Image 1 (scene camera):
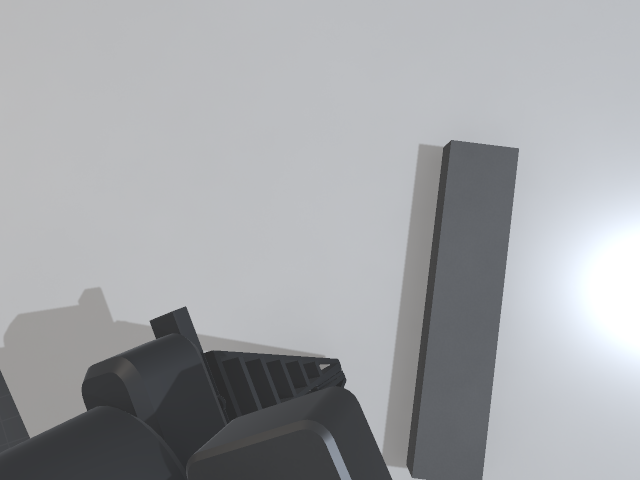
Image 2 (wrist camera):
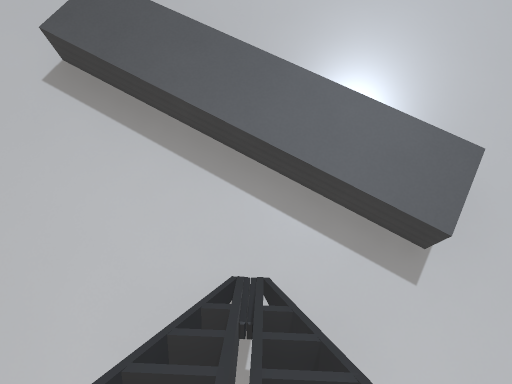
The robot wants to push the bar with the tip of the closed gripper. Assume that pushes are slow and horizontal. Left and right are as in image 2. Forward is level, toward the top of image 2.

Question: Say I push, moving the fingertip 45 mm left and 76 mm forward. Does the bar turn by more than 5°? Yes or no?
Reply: Yes

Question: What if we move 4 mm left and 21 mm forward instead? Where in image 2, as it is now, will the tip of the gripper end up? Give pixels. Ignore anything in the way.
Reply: (238, 210)

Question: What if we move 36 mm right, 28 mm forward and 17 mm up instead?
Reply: (387, 163)

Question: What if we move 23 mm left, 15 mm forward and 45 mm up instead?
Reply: (106, 160)
